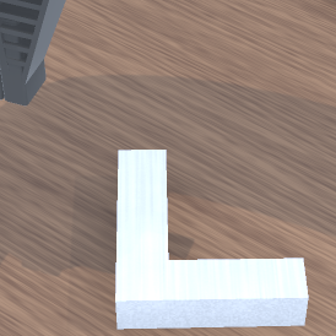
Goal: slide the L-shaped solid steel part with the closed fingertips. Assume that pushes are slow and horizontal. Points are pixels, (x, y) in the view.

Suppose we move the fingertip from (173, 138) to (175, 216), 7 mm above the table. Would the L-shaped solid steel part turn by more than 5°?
No.
